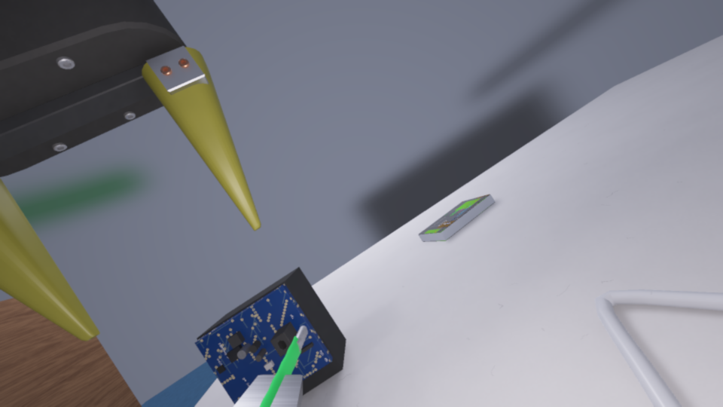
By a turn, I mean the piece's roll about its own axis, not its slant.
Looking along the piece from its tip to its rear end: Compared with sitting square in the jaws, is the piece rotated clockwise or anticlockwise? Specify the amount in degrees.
clockwise, 16 deg
